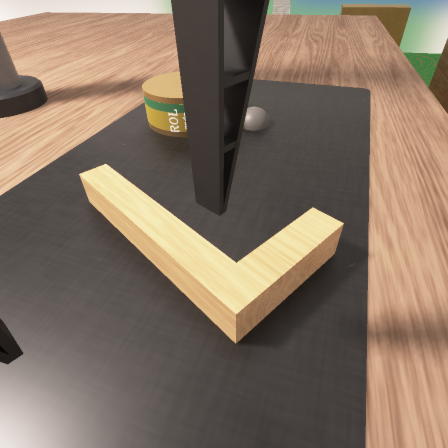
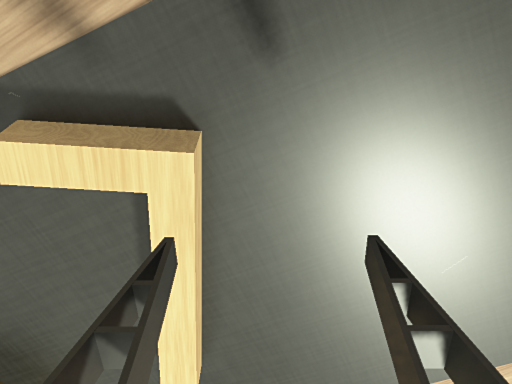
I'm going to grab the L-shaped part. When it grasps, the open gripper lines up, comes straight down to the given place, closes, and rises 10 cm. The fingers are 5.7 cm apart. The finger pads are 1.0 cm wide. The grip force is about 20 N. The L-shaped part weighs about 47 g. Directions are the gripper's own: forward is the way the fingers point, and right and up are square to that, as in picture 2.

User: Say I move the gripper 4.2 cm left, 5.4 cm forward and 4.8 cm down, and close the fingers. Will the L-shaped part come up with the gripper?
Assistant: Yes.
